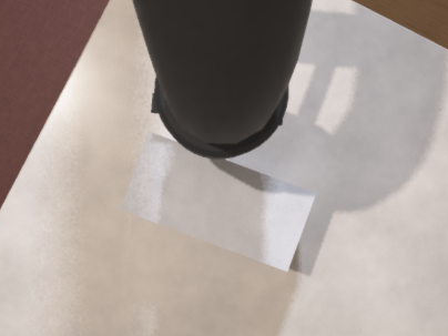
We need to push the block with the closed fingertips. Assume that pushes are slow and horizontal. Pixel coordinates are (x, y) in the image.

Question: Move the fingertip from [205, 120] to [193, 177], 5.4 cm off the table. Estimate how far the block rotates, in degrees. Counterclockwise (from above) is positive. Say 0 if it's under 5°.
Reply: 16
